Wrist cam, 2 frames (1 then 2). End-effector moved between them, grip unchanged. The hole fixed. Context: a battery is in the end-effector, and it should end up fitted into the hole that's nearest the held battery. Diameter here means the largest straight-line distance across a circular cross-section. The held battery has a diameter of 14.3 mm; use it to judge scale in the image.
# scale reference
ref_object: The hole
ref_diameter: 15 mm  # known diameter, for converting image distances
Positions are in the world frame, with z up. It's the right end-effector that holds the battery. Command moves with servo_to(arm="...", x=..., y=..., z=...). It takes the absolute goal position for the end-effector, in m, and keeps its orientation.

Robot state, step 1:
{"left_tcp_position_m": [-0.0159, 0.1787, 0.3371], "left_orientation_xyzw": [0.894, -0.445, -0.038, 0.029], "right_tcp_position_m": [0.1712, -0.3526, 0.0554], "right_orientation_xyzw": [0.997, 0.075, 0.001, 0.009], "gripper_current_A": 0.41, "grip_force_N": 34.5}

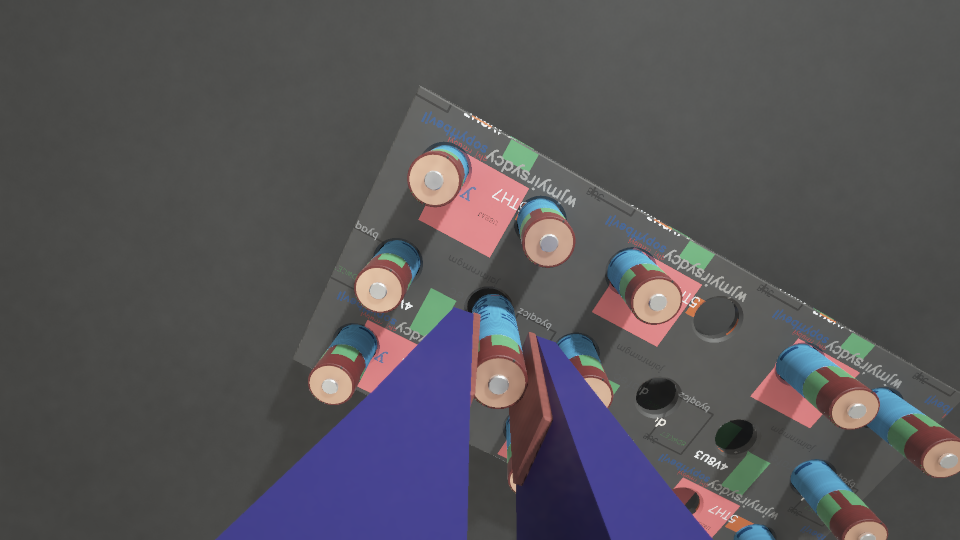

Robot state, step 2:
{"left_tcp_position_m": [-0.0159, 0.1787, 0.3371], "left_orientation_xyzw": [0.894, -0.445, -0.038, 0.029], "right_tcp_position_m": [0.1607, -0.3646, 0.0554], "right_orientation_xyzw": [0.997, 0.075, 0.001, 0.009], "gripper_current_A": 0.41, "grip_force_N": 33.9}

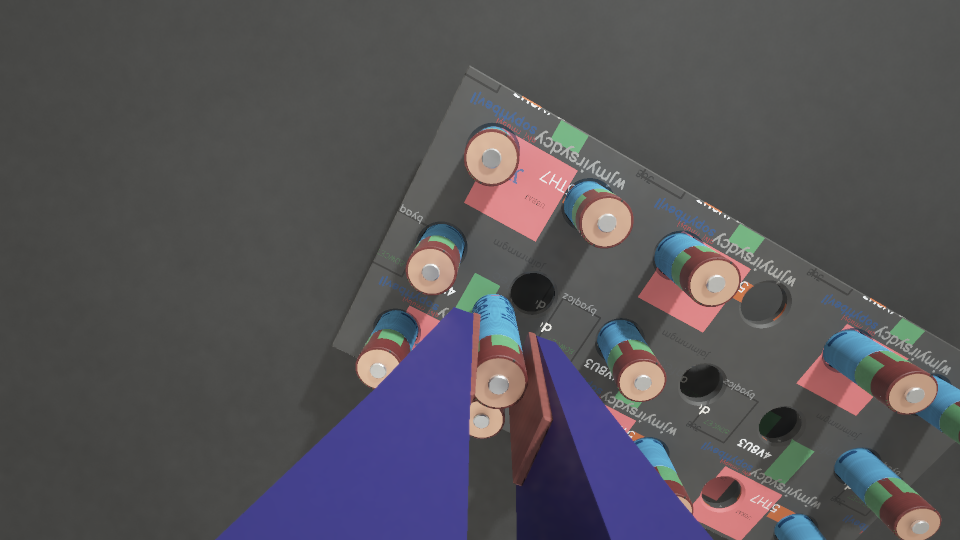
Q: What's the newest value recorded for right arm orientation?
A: [0.997, 0.075, 0.001, 0.009]

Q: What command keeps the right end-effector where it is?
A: servo_to(arm="right", x=0.1607, y=-0.3646, z=0.0554)
